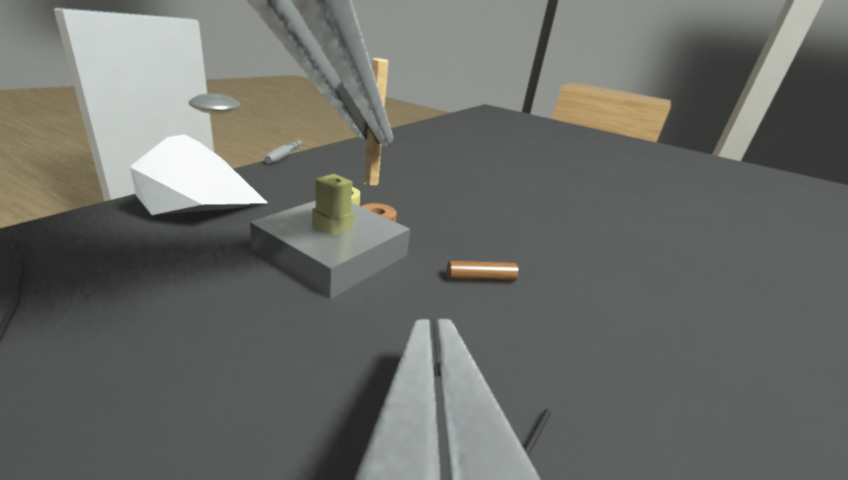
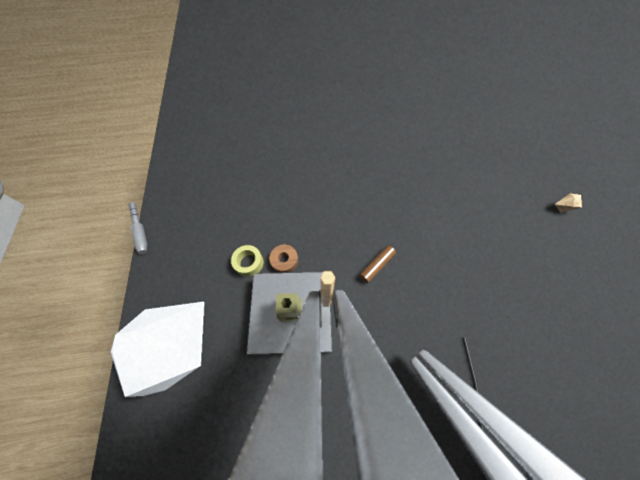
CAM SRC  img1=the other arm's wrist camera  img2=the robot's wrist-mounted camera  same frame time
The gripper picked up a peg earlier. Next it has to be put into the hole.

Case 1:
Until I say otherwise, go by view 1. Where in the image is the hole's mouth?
(334, 180)
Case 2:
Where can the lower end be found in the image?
(371, 183)
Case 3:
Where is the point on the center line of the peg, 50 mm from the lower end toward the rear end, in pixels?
(379, 76)
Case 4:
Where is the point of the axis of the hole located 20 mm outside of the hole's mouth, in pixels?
(335, 144)
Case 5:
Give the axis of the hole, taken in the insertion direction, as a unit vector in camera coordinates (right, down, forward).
[-0.13, 0.87, 0.47]
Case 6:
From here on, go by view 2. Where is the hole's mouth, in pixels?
(286, 303)
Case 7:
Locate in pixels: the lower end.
(326, 302)
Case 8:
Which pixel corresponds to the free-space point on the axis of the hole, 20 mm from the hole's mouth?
(282, 296)
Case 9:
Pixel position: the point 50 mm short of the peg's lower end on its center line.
(327, 281)
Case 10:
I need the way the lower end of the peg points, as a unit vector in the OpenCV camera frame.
[0.00, 0.43, 0.90]
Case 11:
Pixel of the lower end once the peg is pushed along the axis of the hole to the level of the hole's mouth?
(325, 304)
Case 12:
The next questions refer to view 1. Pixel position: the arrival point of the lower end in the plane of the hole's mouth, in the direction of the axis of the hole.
(370, 198)
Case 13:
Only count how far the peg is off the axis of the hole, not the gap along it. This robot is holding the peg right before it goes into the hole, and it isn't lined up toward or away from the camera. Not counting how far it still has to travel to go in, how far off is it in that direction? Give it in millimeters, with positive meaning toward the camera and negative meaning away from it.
+21 mm
